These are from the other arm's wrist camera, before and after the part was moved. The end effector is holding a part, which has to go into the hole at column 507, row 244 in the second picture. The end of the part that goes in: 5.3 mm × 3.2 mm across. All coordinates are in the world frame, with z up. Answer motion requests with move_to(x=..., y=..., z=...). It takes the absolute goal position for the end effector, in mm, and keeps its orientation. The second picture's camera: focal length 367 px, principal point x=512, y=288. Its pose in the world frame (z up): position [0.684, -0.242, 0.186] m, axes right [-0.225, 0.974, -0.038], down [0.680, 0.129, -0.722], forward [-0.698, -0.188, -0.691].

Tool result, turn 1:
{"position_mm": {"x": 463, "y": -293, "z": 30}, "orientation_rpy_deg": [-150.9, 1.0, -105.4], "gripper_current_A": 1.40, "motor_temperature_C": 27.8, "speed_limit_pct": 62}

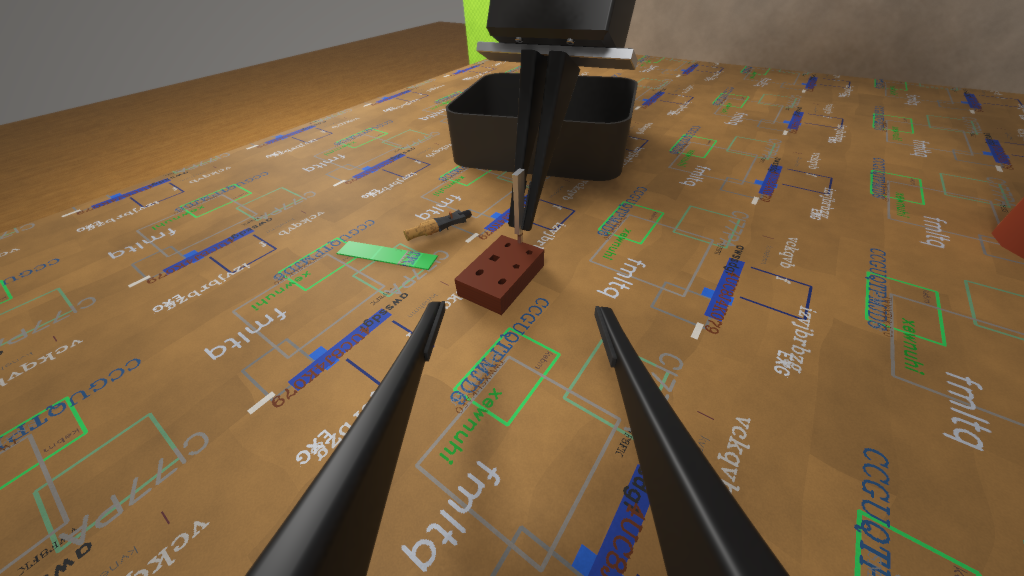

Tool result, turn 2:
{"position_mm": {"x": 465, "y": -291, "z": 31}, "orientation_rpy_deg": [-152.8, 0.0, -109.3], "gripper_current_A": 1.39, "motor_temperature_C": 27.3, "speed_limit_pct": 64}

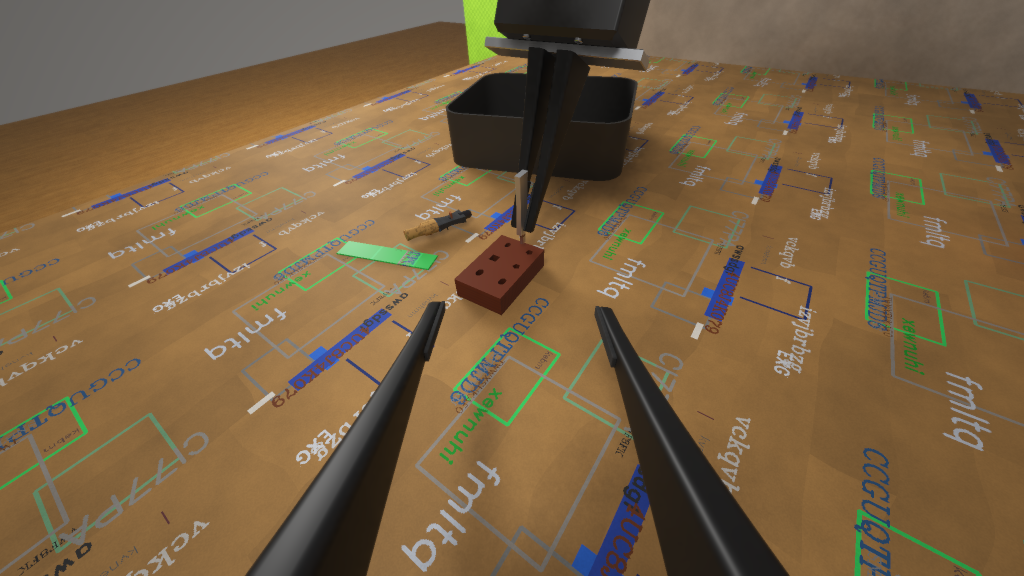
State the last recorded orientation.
[-152.8, 0.0, -109.3]
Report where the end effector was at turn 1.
{"x": 463, "y": -293, "z": 30}
